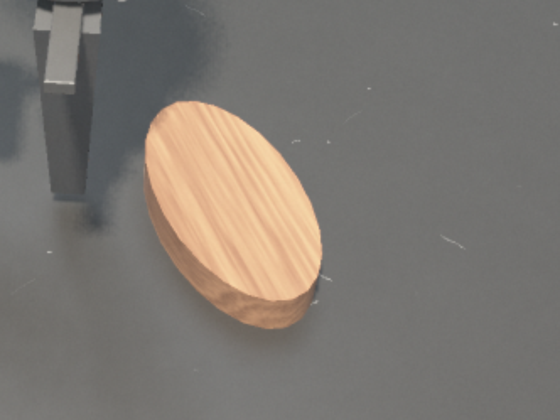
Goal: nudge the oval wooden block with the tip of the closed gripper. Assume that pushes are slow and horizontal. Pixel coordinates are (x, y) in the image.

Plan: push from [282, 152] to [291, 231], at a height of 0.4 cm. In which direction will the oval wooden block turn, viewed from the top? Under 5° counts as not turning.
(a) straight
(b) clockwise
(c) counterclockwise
b
